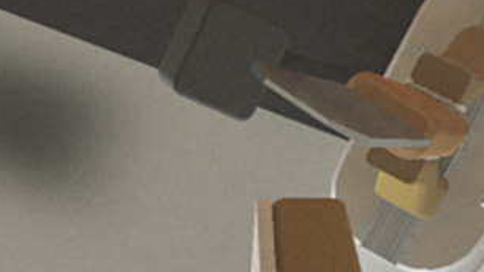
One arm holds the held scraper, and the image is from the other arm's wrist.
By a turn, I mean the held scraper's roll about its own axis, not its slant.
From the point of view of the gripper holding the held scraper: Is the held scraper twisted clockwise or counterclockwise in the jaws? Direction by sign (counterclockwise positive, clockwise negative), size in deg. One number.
6

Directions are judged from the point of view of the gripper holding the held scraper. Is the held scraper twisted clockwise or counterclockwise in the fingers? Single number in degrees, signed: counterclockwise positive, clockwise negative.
6

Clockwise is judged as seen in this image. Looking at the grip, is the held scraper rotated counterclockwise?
no

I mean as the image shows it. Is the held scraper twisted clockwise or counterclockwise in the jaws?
clockwise
